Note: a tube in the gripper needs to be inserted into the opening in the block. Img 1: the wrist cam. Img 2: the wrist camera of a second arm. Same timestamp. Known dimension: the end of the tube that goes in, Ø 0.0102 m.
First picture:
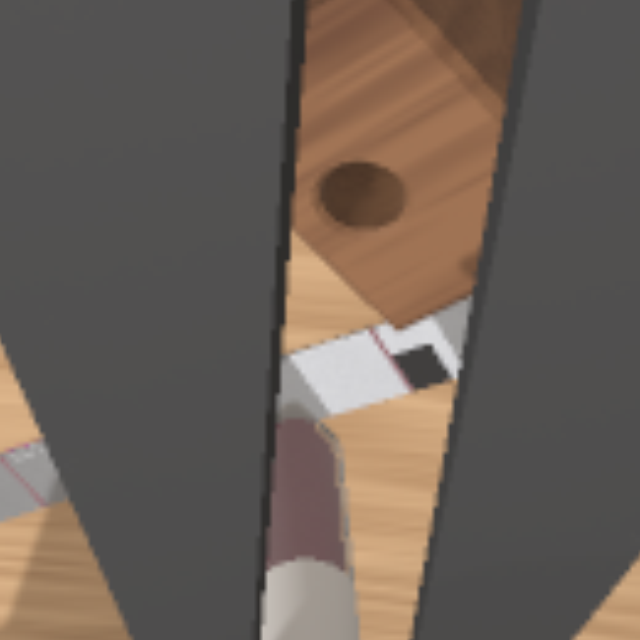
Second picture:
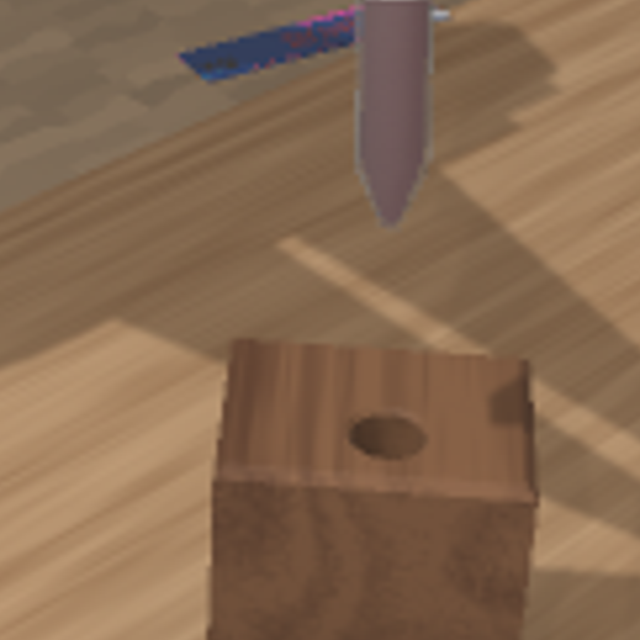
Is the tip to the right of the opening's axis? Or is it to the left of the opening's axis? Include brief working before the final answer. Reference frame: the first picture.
Tip at (293, 410), opening at (362, 200)
Gap along the axis ≈ 38.4 mm
Pushed straight in, it lands at (327, 203)
Its miss has a component of 34.3 px to the left
Scale that way ≈ 7.88 px/mm
Offset = 34.3 / 7.88 = 4.4 mm
So: Left

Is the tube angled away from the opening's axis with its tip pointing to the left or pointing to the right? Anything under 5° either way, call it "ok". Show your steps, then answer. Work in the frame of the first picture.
Tip at (293, 410)
30 mm back along its center line: (303, 579)
If it were straight, that would be at (259, 616)
The difference has a component of 37.8 px to the right
At about 9.94 px/mm, that's 37.8 / 9.94 = 3.8 mm
Its tail end leans asin(3.8 / 30) = 7° that way, so its tip points to the left
So: Left

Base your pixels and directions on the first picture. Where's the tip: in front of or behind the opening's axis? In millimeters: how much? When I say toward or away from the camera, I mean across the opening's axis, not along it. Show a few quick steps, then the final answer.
The first picture: tip at (293, 410), opening at (362, 200)
The second picture: tip at (390, 227), opening at (388, 432)
Let g be the gap along the axis, d the offset away from the first picture's camera, and s the offset to the right in the first picture
s ≈ -4.3 mm
In the first picture it looks 24.7 mm out along the axis: 0.62 g + 0.79 d + 0.01 s = 24.7
In the second picture it looks 28.0 mm out along the axis: 0.79 g - 0.43 d + 0.44 s = 28.0
Solving: g = 38.5 mm, d = 1.1 mm
So: Behind, 1.1 mm

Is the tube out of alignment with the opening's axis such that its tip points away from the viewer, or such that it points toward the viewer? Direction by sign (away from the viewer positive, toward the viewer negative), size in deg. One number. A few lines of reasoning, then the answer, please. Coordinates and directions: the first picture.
Tip at (293, 410)
30 mm back along its center line: (303, 579)
If it were straight, that would be at (259, 616)
The difference has a component of 36.6 px toward the viewer
At about 6.14 px/mm, that's 36.6 / 6.14 = 6.0 mm
Its tail end leans asin(6.0 / 30) = 12° that way, so its tip points away from the viewer
So: 12
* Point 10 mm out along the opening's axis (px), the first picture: (355, 248)
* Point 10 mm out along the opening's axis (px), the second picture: (392, 378)
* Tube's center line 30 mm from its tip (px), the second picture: (395, 13)
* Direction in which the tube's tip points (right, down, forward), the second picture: [0.01, 0.94, 0.33]
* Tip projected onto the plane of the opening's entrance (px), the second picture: (372, 448)

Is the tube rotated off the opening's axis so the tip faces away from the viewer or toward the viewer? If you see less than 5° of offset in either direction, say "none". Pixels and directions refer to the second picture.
Toward

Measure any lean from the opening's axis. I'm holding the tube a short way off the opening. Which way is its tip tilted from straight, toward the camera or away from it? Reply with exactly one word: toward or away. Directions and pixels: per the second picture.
toward

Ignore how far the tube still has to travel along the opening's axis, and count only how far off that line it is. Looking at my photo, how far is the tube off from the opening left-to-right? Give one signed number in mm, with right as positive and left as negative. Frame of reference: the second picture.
-2.1 mm

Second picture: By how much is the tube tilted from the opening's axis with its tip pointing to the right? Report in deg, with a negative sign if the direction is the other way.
3

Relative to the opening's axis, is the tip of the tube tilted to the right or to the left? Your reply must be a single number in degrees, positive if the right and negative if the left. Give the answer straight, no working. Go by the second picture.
3
